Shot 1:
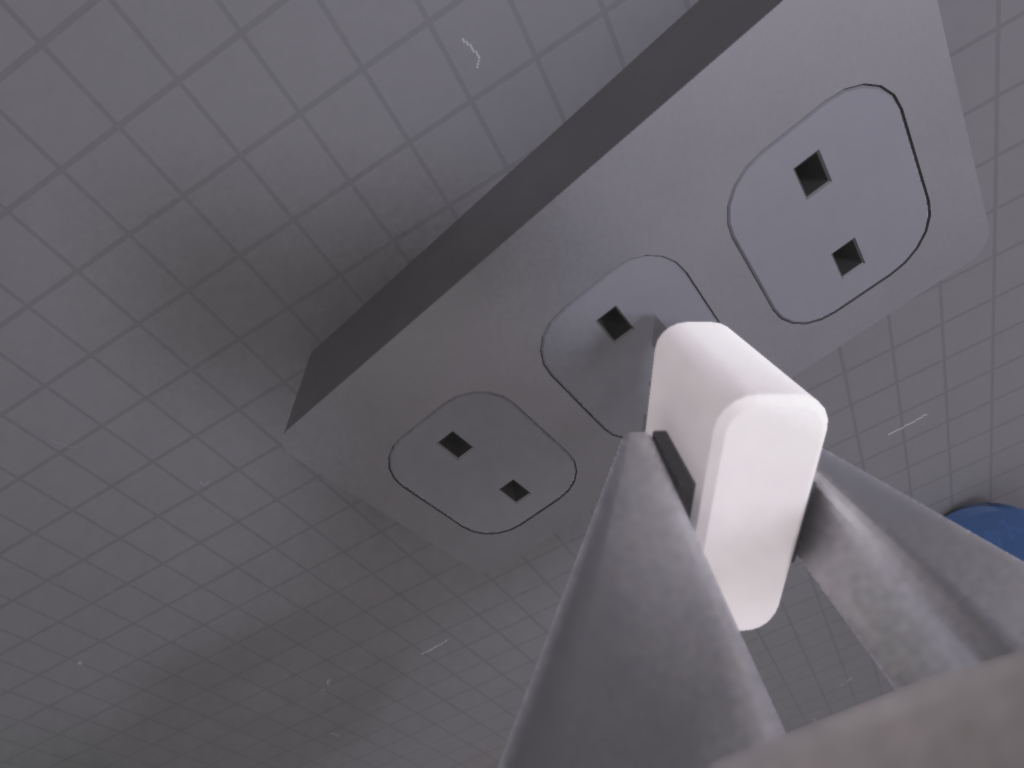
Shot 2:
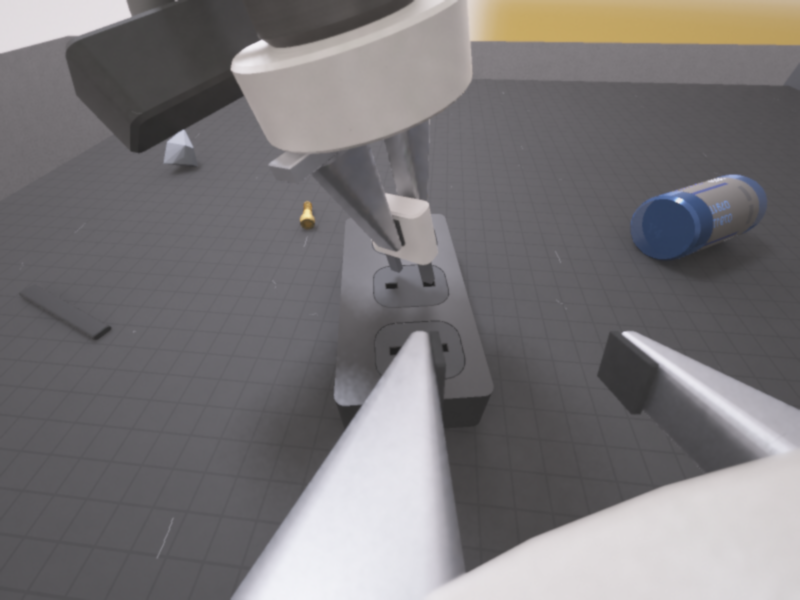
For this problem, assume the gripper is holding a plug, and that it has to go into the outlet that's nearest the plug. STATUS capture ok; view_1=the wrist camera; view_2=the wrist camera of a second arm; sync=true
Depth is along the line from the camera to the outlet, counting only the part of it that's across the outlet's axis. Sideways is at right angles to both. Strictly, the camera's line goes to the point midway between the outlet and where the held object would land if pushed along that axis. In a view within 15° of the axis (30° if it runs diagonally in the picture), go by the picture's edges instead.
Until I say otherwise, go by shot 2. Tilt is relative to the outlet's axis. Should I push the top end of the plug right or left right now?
Right
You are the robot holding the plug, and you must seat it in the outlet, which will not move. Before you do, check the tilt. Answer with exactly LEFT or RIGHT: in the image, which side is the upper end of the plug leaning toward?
LEFT
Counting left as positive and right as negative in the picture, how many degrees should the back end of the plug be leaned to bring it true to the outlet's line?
-13°
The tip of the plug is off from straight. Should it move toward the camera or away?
toward
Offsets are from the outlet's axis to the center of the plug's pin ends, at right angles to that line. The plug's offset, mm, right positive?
1.0 mm
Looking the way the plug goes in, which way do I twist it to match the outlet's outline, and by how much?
Counterclockwise, 40°
